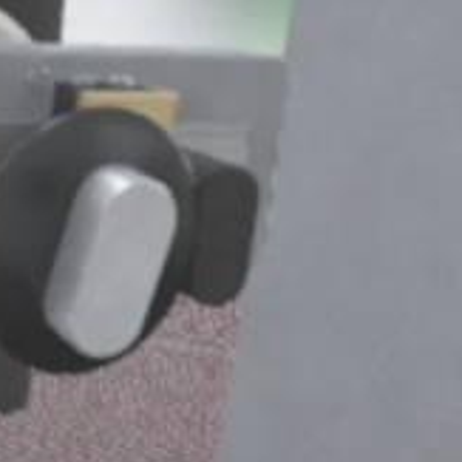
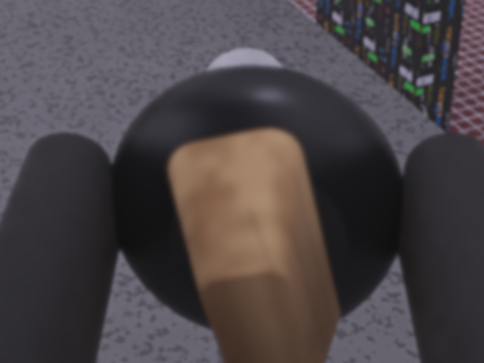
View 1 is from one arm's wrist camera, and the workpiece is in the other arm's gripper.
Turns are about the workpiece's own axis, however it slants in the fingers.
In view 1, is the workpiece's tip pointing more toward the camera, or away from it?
toward
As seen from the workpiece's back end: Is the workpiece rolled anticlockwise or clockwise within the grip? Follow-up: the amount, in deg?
12° anticlockwise
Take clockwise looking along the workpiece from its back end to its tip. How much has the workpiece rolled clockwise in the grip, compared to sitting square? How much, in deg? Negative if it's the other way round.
-12
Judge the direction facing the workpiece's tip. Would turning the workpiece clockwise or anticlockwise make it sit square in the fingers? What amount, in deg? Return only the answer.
12° anticlockwise
